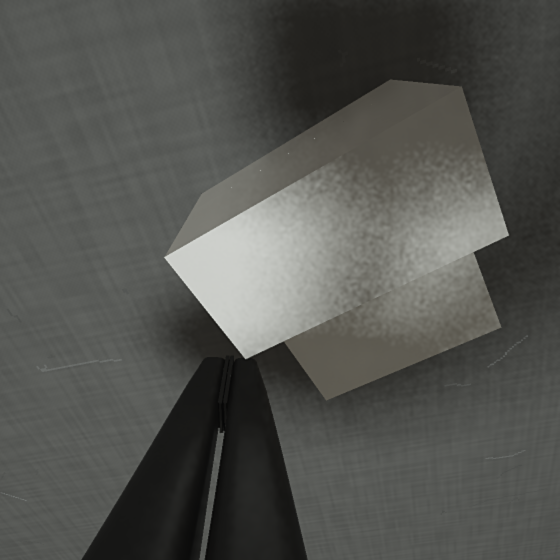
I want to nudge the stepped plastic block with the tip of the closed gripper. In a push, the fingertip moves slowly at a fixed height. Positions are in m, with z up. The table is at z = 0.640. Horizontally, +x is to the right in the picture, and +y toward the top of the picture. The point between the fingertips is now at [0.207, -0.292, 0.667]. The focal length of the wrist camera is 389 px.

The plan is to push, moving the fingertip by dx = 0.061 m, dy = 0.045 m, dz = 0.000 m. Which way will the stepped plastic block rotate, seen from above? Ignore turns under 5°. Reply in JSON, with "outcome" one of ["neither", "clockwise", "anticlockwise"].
{"outcome": "neither"}
